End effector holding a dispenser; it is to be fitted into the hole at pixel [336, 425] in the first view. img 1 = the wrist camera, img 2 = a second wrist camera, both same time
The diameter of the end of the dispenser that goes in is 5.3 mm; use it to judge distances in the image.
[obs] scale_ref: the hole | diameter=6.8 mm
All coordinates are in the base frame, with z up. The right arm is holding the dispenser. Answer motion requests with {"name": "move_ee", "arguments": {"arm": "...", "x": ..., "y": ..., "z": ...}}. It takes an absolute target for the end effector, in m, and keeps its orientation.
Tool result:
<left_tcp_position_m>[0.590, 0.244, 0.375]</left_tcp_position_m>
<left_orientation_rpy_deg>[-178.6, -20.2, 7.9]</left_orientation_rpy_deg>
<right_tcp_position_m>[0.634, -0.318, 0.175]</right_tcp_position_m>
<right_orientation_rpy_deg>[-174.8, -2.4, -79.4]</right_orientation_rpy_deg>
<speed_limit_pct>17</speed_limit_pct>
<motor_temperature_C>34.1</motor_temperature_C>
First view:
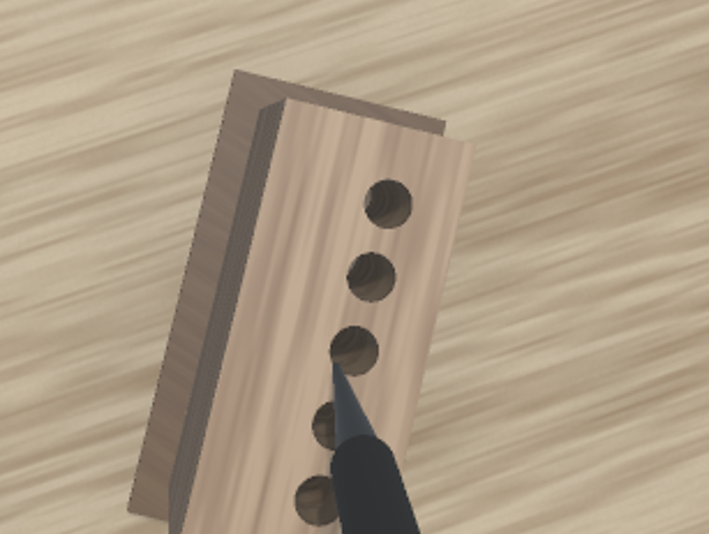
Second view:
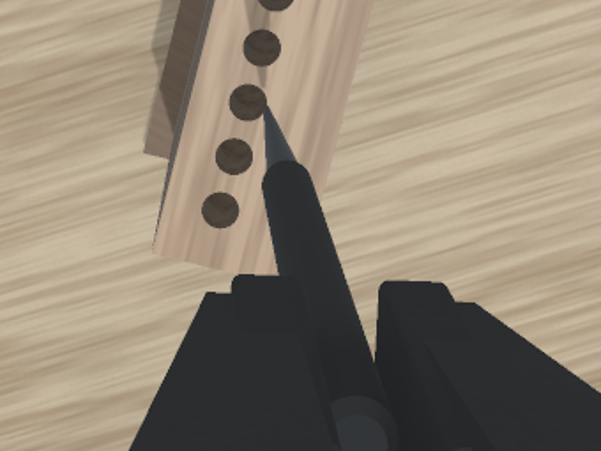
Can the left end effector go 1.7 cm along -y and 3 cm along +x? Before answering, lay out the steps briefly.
Now at [0.590, 0.244, 0.375]
Move by [0.030, -0.017, 0.000]
x: 0.590 + 0.030 = 0.620
y: 0.244 - 0.017 = 0.227
z: 0.375 + 0.000 = 0.375
Final answer: {"name": "move_ee", "arguments": {"arm": "left", "x": 0.620, "y": 0.227, "z": 0.375}}
